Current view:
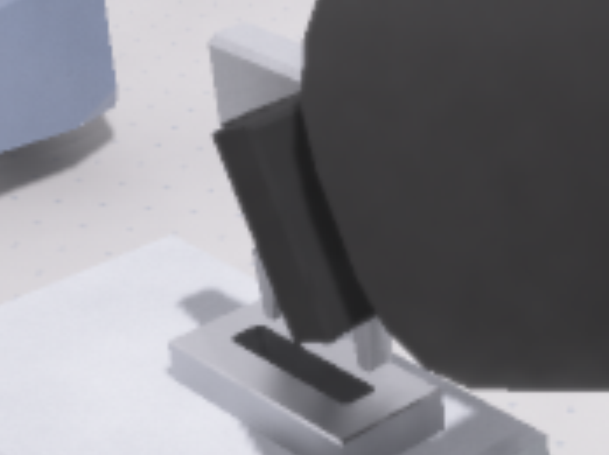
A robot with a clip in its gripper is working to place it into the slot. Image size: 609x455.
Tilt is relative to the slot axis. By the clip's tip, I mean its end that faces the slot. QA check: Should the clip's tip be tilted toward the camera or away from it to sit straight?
The tip should be tilted 2° toward the camera.
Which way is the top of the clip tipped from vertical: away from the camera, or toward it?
toward
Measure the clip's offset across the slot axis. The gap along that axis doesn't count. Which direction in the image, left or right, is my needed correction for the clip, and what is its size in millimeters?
Left, 3.8 mm
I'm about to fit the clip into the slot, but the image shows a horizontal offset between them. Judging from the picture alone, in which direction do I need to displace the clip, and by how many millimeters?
Left, 3.8 mm.
